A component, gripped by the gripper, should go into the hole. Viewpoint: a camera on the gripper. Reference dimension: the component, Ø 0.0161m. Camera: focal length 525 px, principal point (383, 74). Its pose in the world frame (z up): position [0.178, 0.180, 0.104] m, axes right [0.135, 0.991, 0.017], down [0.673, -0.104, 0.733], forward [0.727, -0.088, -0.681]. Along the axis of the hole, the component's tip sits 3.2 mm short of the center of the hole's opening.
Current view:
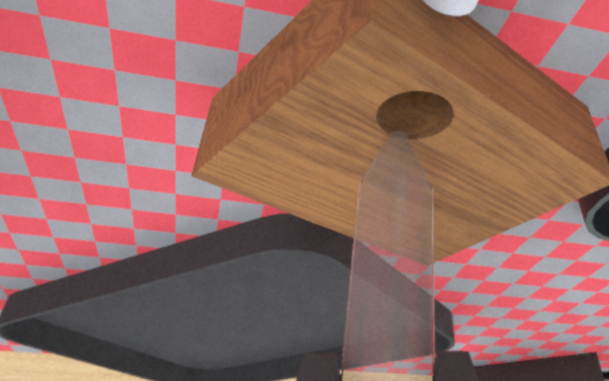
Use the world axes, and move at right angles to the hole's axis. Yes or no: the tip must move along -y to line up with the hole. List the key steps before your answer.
Move right ≈ 4.2 mm, along [0.07, 1.00, 0.00]
Move farther from the camera ≈ -2.9 mm, along [1.00, -0.07, 0.00]
y: 4.2 × 1.0 + -2.9 × -0.07 = 4.4 mm
=> no
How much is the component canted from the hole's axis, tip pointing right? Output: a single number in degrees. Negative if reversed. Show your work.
Tip at (398, 135)
50 mm back along its center line: (387, 374)
If it were straight, that would be at (408, 374)
The difference has a component of 21.0 px left
At about 5.85 px/mm, that's 21.0 / 5.85 = 3.6 mm
Its rear end leans asin(3.6 / 50) = 4° that way, so its tip points right
=> +4
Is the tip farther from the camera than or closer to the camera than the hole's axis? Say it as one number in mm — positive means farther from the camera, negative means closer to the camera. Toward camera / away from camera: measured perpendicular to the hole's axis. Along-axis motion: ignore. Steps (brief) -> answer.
Tip at (398, 135), hole at (414, 116)
Gap along the axis ≈ 3.2 mm
Pushed straight in, it lands at (397, 124)
Its miss has a component of 7.5 px farther from the camera
Scale that way ≈ 2.6 px/mm
Offset = 7.5 / 2.6 = 2.9 mm
=> +2.9
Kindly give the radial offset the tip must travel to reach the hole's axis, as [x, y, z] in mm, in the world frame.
[-2.6, 4.4, 0.0]
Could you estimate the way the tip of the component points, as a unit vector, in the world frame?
[-0.01, 0.07, -1.00]
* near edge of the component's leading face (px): (397, 130)
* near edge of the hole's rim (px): (413, 90)
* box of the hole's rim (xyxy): [376, 90, 453, 139]
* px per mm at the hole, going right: 4.3
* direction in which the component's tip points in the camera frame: [0.05, -0.74, 0.67]
